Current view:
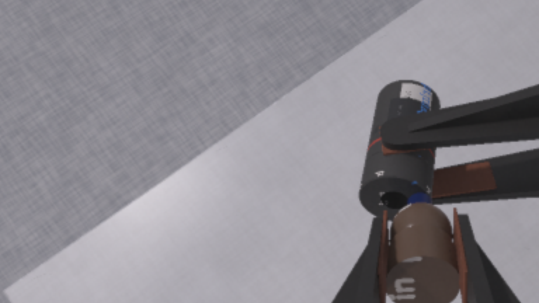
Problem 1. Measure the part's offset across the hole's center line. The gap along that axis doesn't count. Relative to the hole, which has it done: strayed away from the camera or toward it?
toward
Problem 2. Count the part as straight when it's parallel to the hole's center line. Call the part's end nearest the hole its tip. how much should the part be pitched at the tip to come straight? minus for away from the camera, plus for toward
+16°
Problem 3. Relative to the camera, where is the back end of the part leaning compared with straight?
Toward the camera
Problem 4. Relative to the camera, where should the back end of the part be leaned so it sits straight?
Away from the camera
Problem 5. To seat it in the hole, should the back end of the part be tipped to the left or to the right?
left
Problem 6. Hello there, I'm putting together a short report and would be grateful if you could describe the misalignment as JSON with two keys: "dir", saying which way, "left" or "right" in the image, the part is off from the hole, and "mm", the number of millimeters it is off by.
{"dir": "right", "mm": 7.3}
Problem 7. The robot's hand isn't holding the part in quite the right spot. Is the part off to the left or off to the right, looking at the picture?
It's off to the right.
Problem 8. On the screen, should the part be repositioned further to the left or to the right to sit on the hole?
It should be repositioned further to the left.
